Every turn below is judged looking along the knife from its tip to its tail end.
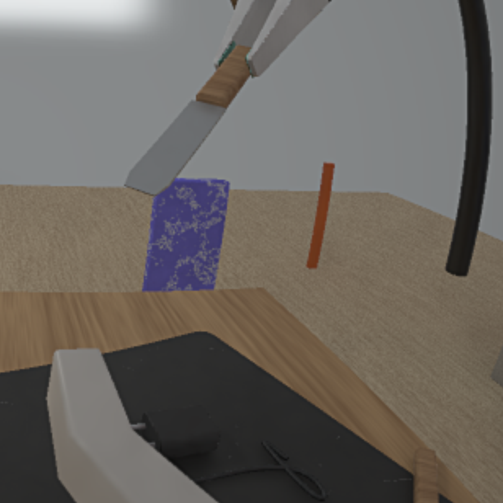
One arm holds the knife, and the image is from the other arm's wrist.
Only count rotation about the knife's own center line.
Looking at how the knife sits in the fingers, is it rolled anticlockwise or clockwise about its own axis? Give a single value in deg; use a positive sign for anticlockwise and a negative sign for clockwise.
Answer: -20
